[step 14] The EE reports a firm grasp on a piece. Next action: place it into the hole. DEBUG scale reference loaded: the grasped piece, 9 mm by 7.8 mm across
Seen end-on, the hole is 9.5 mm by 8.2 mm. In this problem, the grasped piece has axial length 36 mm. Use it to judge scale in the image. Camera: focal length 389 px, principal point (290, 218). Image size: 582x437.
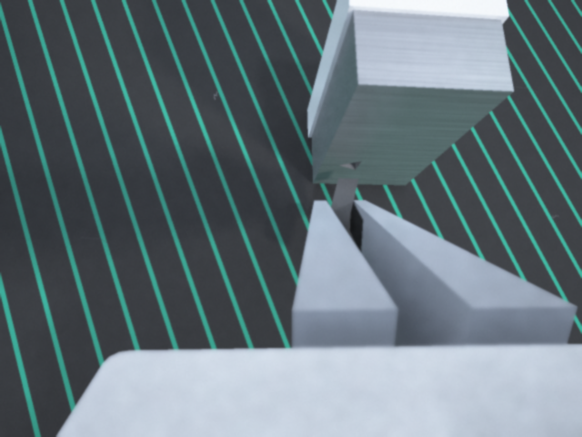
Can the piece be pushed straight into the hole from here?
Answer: Not yet. Tilt the piece's back end 16 degrees right and 4 degrees away from the camera, pivoting on its tip. Roll it 5 degrees clockwise, as seen from its back end. Move the piece 0.9 mm right and 1.8 mm toward the camera. Then guide it straight in.
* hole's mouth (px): (352, 165)
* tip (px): (350, 181)
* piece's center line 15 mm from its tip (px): (342, 215)
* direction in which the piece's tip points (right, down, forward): [0.27, -0.93, 0.25]
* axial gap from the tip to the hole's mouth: 6.1 mm
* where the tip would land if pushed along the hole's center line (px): (349, 167)
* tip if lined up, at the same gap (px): (352, 179)
